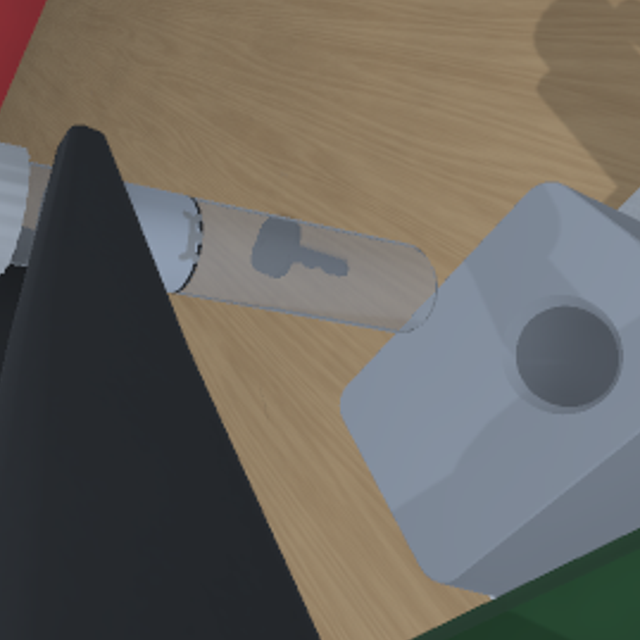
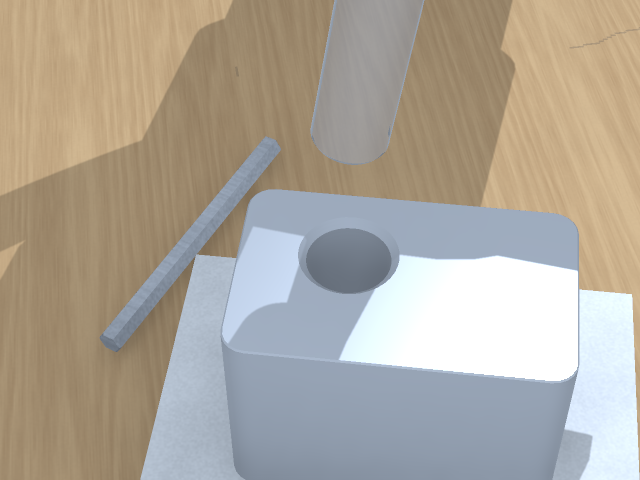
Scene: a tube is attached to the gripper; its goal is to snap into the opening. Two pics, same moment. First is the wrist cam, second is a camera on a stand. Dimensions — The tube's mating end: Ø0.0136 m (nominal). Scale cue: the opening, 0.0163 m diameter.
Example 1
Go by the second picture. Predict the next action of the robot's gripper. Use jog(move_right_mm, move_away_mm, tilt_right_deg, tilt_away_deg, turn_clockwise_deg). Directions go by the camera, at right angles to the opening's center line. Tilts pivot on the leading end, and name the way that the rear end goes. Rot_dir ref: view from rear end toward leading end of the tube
jog(0.3, 1.3, -9, -1, 0)
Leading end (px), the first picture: (405, 288)
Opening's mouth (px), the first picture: (557, 352)
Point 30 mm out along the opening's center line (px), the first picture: (417, 298)
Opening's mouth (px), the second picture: (348, 254)
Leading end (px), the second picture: (349, 139)
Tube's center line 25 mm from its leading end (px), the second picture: (374, 24)
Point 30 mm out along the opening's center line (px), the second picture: (350, 141)
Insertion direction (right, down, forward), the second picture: [0.01, 0.66, 0.75]
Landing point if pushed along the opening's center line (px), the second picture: (347, 259)
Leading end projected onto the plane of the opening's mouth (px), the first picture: (552, 346)
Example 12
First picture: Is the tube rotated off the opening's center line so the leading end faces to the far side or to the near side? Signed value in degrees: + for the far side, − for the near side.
-2
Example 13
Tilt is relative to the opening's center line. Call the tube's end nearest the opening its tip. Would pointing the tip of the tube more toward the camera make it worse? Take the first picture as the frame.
Yes
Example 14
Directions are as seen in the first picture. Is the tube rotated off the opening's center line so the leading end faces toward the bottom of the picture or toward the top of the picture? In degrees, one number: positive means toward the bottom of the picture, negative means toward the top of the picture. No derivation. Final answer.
-8
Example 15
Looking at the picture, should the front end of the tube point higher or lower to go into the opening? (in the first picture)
lower
